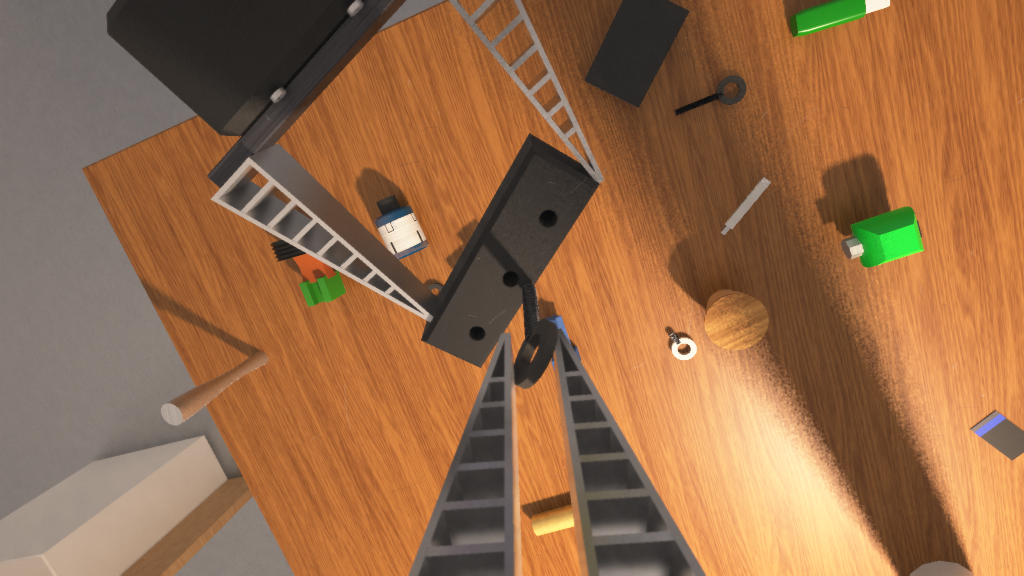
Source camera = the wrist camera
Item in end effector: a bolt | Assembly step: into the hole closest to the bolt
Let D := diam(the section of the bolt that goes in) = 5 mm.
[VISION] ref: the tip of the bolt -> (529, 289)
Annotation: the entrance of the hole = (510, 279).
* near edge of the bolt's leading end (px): (528, 283)
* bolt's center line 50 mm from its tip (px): (536, 374)
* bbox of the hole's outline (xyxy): [502, 271, 518, 286]
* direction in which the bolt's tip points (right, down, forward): [-0.01, -0.43, 0.90]
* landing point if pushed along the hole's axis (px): (528, 287)

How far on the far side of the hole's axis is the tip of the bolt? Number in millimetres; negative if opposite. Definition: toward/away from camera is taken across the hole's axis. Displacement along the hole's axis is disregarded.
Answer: 3.7

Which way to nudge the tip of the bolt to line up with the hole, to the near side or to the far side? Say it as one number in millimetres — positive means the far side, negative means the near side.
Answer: -3.7

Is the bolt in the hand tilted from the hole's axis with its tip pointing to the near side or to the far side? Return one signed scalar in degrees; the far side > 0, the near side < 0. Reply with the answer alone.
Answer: 0
